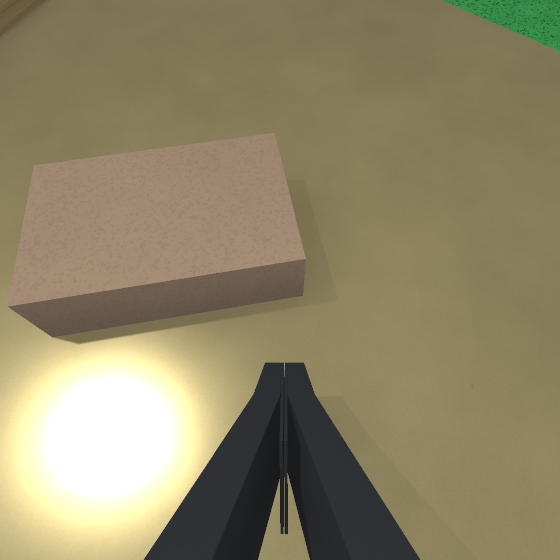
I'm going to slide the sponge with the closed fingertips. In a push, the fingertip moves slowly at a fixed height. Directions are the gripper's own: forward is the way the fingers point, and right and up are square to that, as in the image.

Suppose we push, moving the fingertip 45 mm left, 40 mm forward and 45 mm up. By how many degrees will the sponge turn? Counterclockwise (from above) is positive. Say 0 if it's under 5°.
0
